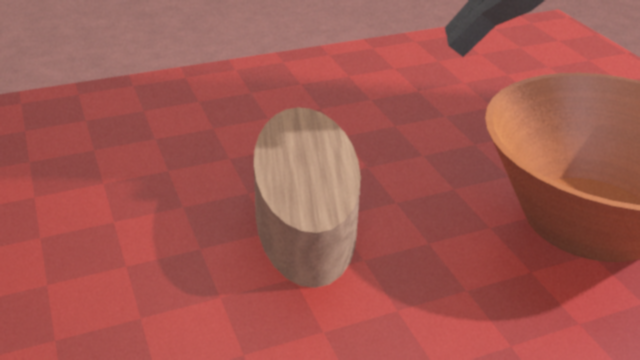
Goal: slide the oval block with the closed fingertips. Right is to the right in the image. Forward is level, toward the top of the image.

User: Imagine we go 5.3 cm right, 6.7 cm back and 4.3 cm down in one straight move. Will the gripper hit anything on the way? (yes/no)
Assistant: yes
